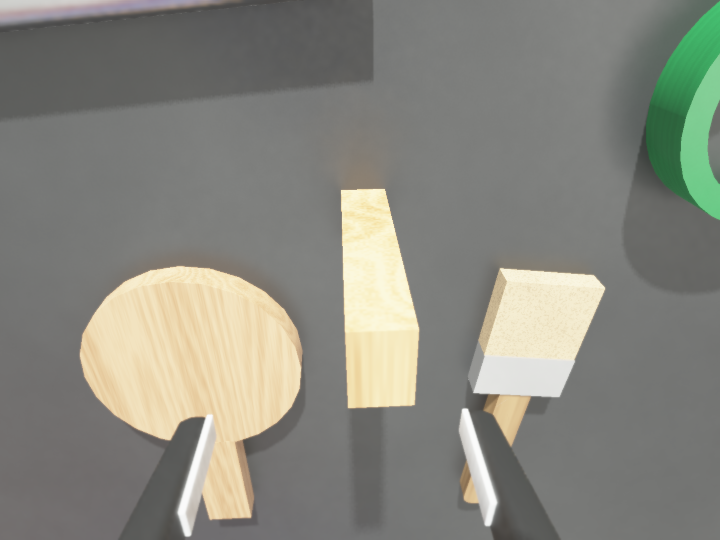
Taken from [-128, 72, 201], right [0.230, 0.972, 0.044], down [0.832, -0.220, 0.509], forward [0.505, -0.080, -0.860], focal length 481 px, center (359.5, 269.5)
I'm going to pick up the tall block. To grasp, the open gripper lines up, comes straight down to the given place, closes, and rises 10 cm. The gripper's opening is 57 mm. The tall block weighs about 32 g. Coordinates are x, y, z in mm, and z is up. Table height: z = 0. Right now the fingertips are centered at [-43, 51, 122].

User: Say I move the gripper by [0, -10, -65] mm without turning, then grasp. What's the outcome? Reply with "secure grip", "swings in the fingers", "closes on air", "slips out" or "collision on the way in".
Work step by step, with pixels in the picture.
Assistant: Open fingertips: [227, 282] and [390, 280]
Their height above the table: 57 mm
Way in: a finger hits the tall block at [407, 355].
Answer: collision on the way in

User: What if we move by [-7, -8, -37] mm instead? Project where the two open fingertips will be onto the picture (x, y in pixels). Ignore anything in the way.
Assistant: [208, 313] and [404, 311]

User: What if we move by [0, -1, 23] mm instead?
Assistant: [182, 524] and [481, 514]

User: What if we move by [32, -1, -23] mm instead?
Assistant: [268, 436] and [453, 432]

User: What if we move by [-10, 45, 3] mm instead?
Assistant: [401, 363] and [668, 358]
